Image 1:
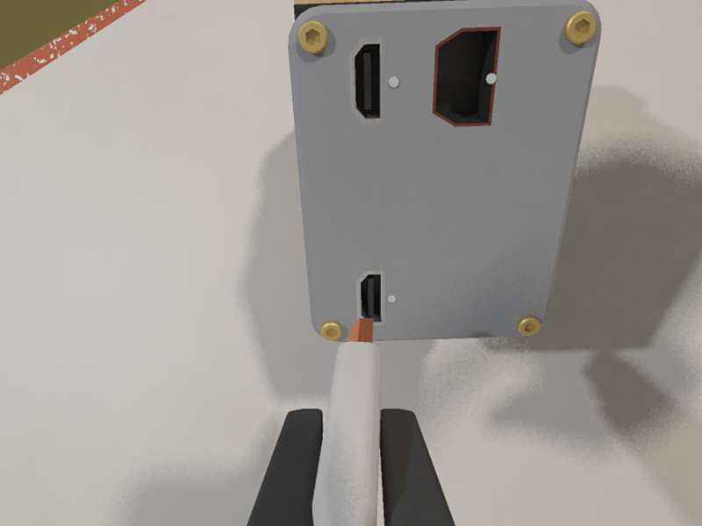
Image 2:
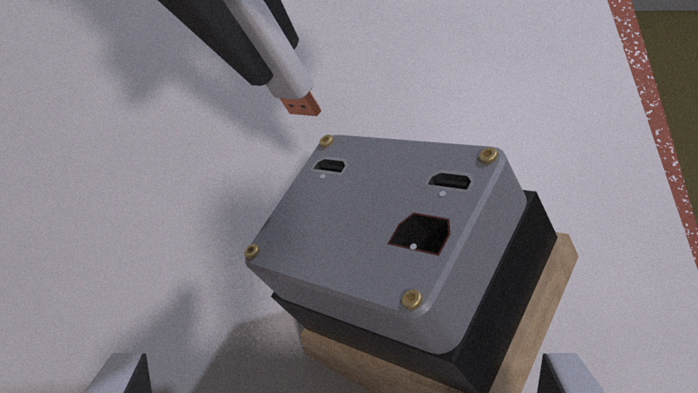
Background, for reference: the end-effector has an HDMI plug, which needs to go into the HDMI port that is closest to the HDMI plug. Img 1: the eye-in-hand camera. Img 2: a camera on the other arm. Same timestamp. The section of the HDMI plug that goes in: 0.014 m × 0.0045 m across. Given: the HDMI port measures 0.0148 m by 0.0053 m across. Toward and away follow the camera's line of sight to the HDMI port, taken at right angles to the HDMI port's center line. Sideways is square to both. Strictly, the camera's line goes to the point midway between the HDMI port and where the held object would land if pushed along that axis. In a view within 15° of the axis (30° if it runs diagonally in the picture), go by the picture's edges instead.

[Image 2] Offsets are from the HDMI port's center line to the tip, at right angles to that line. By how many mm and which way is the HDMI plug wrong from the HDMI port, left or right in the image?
5 mm right

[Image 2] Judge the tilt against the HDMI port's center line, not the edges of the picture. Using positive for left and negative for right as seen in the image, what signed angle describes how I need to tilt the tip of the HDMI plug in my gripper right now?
-4°

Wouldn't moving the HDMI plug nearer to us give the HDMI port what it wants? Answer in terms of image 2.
No

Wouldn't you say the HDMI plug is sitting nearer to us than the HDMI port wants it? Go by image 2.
Yes

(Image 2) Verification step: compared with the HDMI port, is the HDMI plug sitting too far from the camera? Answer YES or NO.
NO

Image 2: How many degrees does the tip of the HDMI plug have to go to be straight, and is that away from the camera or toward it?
2°, away from the camera

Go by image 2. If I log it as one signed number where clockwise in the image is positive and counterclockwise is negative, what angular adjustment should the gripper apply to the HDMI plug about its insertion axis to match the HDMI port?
-2°

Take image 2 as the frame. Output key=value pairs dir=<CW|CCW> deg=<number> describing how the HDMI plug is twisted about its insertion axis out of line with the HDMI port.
dir=CW deg=2
